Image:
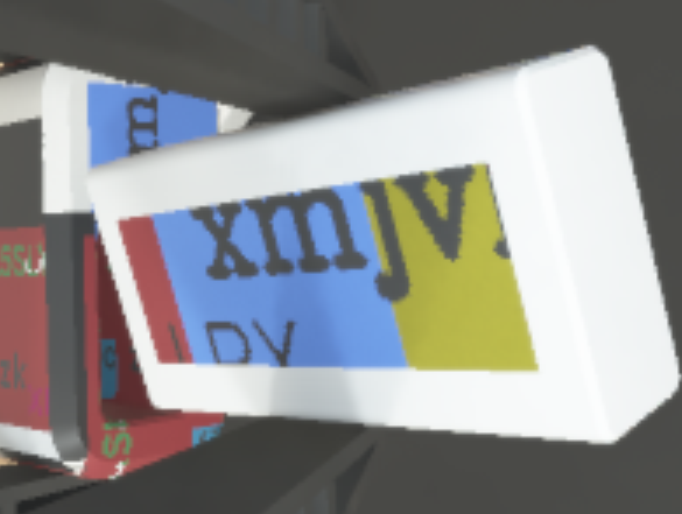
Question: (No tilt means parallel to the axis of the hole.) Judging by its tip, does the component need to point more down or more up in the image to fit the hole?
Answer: up
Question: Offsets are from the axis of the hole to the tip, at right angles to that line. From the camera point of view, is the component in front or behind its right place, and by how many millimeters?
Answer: In front, 3.1 mm
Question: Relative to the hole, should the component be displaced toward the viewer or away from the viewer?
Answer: Away from the viewer
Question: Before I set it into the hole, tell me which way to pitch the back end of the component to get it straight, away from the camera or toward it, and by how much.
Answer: Away from the camera by 2.2°
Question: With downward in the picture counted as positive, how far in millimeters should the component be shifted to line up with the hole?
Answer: +2.6 mm
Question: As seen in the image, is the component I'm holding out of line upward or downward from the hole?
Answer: upward
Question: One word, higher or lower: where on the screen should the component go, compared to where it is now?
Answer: lower
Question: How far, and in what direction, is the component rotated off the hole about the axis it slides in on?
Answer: 15.8 degrees counterclockwise
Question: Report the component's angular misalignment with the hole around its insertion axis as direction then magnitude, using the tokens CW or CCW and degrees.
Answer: CCW 15.8
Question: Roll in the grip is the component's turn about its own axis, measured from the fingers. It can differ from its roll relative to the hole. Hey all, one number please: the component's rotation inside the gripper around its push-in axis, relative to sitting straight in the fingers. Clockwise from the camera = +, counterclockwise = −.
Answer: -15.9°
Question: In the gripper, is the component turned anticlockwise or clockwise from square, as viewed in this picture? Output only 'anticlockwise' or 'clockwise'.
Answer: anticlockwise
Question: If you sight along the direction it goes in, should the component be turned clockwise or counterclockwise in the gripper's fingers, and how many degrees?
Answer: Clockwise, 15.9 degrees
